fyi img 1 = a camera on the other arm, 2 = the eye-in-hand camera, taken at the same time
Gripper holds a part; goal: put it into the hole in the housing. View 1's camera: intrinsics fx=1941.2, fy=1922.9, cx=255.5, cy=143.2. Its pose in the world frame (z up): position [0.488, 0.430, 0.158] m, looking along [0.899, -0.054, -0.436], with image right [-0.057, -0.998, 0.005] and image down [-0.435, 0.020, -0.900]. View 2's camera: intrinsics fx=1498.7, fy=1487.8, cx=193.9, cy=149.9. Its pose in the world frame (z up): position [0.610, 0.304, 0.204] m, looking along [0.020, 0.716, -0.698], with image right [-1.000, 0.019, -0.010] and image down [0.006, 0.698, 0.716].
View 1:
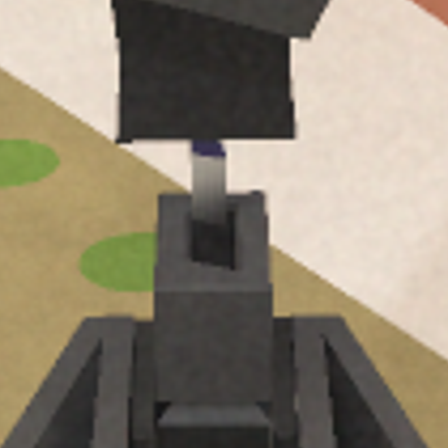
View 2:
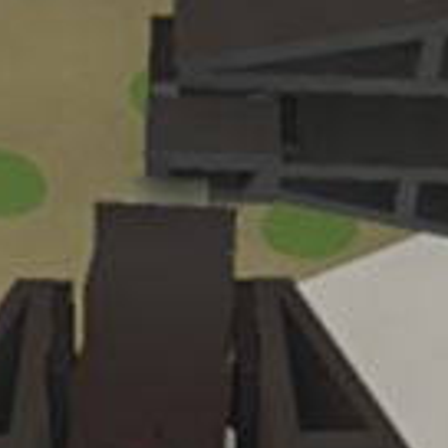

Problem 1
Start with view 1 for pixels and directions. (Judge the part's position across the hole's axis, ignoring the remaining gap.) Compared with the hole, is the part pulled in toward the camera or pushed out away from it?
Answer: Pushed out
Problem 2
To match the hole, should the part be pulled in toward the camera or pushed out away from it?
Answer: Pulled in
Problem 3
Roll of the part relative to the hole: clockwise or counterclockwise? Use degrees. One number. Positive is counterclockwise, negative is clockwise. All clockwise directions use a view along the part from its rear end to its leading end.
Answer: 0
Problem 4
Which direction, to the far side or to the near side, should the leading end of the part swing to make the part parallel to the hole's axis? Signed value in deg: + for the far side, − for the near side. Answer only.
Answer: 2
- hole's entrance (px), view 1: (212, 235)
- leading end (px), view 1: (209, 203)
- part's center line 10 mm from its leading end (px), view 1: (206, 79)
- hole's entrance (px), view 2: (211, 181)
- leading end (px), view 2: (170, 183)
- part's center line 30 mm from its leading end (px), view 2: (152, 412)
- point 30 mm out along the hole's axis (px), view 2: (210, 406)
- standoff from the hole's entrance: 0.3 mm
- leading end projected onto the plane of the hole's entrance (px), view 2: (170, 182)
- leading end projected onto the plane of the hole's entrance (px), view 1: (209, 207)
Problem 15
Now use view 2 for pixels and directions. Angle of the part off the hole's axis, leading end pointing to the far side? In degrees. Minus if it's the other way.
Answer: -1
